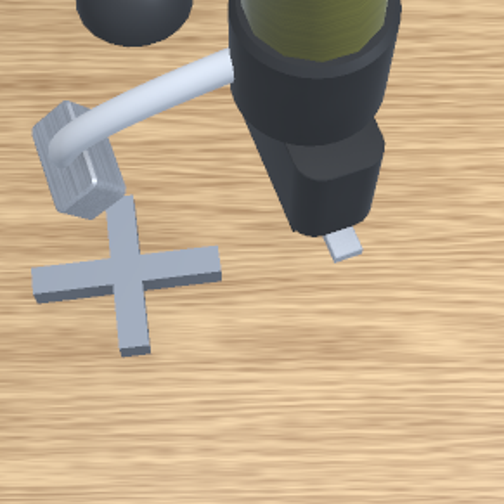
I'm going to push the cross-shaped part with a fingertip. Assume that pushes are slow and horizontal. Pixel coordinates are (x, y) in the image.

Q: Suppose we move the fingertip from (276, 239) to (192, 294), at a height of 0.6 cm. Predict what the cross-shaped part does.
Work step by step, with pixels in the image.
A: In the image, it goes mostly left.
The center of mass is at (127, 274).
The push's line passes below the center of mass.
Pushing left, below the center of mass, turns it clockwise.
Answer: It slides, and turns clockwise by about 10° (seen from above).
